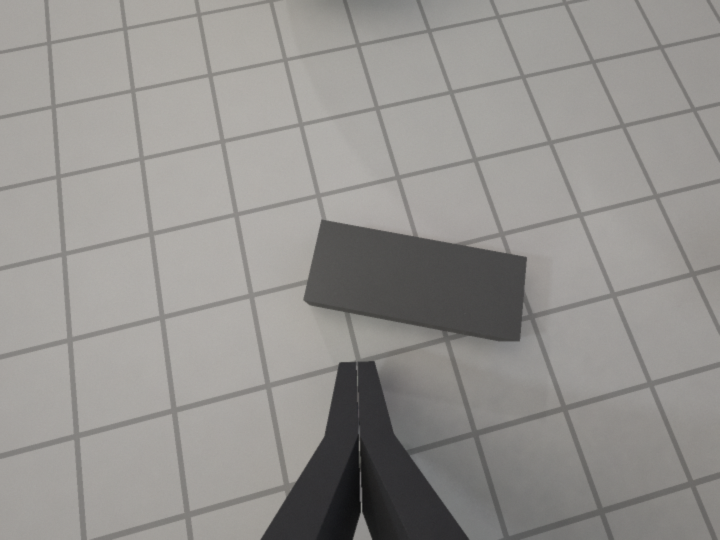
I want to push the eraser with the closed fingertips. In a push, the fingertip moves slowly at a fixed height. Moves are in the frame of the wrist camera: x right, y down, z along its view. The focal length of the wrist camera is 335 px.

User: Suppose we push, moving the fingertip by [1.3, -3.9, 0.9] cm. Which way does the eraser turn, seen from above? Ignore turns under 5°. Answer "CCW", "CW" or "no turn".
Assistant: CW

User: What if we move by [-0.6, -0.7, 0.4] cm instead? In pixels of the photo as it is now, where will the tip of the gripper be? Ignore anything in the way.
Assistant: [334, 362]
